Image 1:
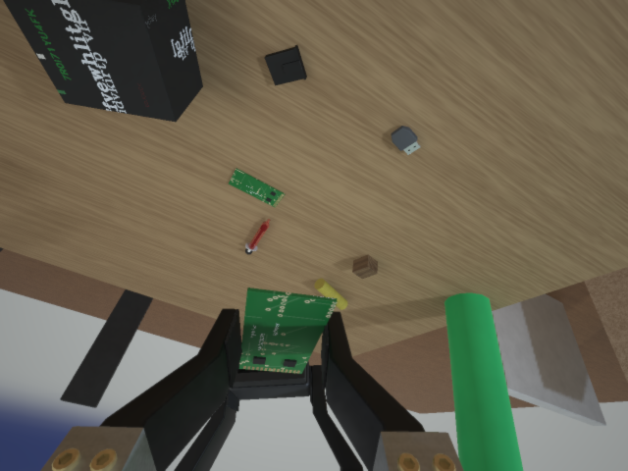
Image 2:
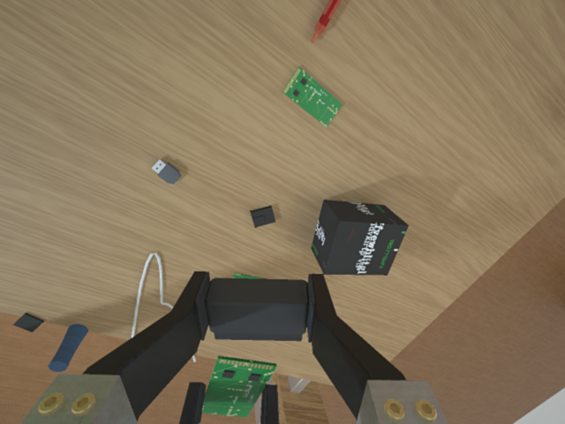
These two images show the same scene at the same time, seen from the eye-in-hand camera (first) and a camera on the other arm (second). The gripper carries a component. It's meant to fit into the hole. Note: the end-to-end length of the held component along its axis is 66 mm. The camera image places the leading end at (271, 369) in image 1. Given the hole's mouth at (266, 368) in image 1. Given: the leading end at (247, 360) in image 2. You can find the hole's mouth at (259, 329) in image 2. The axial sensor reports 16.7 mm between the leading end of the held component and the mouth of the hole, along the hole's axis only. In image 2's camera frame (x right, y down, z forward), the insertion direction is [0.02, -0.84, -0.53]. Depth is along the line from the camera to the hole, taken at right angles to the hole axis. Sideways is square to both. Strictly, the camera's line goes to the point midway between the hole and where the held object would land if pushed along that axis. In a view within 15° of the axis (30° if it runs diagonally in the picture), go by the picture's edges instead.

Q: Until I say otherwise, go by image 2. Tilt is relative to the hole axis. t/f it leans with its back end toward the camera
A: false
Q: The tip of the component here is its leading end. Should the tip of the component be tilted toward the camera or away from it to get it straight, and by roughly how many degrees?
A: Away from the camera, 4°
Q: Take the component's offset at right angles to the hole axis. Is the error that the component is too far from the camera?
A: No
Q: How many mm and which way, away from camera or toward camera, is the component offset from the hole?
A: 5.7 mm toward the camera.
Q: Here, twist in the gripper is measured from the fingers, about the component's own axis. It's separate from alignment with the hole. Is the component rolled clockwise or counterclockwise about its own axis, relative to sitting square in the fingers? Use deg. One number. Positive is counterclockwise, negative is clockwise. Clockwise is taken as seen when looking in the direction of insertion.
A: 0
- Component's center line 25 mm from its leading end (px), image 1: (277, 347)
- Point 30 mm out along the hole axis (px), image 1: (255, 346)
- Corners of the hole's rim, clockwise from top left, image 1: (238, 367), (296, 364), (296, 369), (237, 373)
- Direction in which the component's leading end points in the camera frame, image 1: [-0.21, 0.68, 0.70]
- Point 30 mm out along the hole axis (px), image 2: (260, 362)
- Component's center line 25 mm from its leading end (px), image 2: (237, 383)
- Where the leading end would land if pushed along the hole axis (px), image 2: (246, 341)
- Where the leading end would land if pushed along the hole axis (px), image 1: (276, 380)
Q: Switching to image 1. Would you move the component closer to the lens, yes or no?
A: No
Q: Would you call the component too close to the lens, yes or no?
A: Yes
